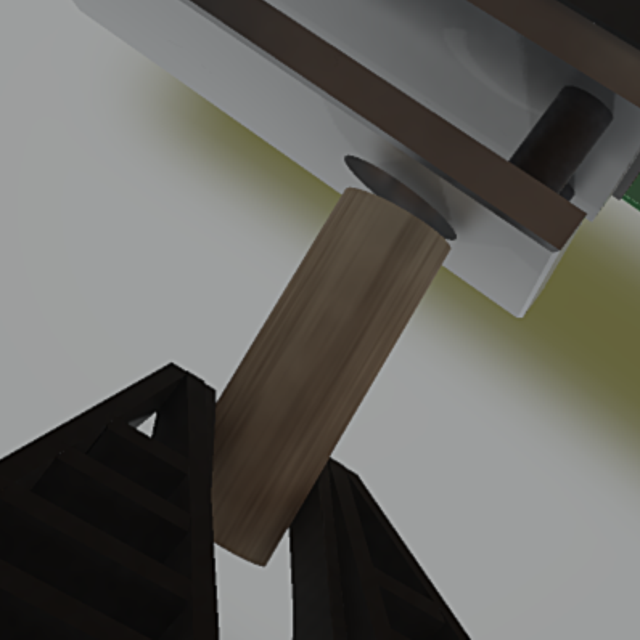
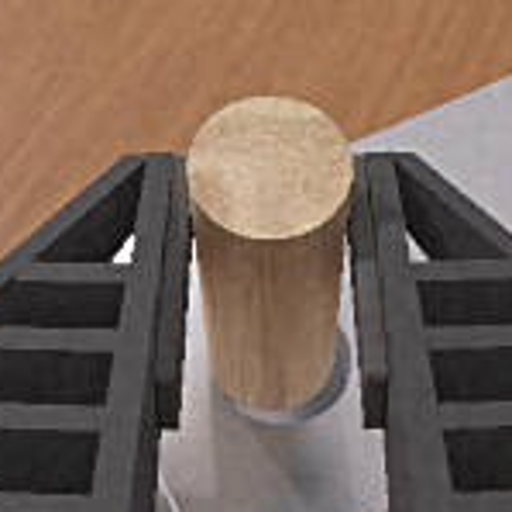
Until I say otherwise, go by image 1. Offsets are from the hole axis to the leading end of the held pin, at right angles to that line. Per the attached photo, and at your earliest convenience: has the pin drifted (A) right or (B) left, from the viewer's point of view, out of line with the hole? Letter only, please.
A
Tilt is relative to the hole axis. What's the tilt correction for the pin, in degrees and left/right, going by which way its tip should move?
6° right
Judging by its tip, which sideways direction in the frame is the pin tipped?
Left
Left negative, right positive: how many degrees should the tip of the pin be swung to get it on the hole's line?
6°
